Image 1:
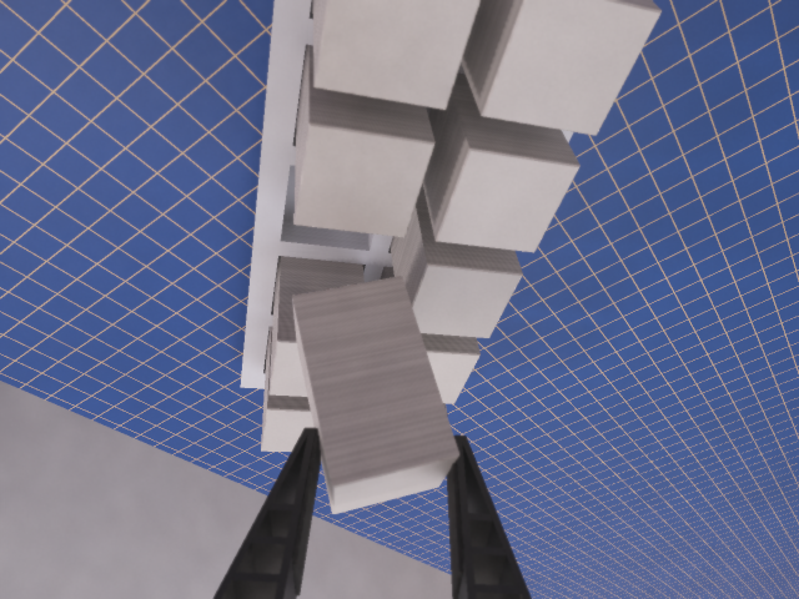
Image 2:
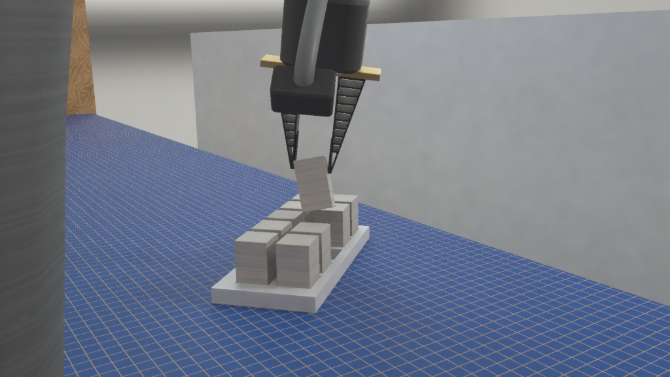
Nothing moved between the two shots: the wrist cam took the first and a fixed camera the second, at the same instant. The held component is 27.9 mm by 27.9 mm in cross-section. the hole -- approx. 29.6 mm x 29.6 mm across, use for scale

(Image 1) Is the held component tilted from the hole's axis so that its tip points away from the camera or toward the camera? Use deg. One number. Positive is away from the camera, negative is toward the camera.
-13
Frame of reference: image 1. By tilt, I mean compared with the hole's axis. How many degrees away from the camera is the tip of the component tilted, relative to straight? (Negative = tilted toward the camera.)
-13°
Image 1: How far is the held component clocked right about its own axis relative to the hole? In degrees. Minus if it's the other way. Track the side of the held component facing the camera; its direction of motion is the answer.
-10
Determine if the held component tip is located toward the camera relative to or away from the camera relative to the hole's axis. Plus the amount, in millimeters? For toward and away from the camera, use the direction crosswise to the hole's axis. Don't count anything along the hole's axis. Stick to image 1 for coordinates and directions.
Away, 1 mm
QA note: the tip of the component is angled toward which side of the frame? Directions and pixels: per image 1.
Left
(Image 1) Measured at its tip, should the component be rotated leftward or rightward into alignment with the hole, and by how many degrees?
Rightward, 10°
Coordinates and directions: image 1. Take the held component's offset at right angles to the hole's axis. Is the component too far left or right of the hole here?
right
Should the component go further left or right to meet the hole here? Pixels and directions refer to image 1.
left
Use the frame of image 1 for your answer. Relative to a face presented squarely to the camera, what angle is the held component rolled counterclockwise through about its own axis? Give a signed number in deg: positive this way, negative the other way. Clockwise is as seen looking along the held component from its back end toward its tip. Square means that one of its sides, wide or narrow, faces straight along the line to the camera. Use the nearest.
-8
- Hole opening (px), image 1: (332, 211)
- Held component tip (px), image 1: (346, 312)
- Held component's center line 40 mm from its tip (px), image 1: (384, 456)
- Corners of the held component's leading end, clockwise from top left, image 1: (291, 294), (401, 274), (391, 326), (296, 345)
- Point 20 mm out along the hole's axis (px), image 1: (334, 254)
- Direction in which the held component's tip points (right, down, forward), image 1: [-0.26, -0.84, 0.47]
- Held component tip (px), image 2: (319, 209)
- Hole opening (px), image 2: (322, 253)
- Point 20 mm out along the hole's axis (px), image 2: (322, 232)
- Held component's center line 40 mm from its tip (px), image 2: (311, 166)
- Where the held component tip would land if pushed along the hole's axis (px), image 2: (320, 253)
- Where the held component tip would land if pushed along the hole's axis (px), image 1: (340, 213)
